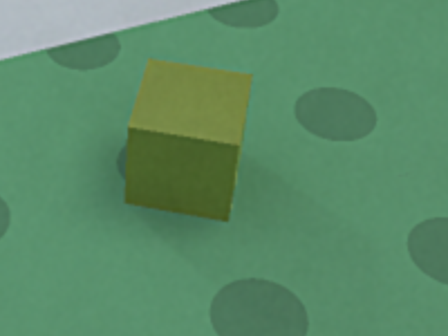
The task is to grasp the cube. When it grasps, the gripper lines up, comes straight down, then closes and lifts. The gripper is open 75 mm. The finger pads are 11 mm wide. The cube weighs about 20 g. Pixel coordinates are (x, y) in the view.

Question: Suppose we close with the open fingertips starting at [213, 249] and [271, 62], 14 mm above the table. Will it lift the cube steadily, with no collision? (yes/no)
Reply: yes
